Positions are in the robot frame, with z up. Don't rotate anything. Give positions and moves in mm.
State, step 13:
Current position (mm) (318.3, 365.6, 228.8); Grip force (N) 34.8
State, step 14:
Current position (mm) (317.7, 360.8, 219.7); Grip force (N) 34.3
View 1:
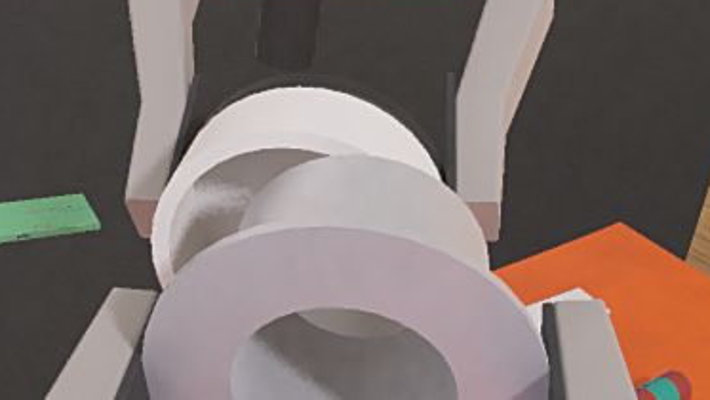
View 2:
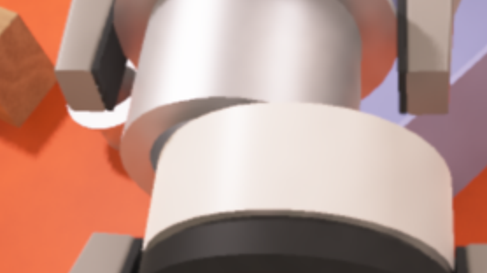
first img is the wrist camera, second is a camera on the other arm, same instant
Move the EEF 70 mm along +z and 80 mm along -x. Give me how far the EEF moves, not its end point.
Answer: (-80.0, 0.0, 70.0)
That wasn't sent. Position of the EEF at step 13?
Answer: (318.3, 365.6, 228.8)
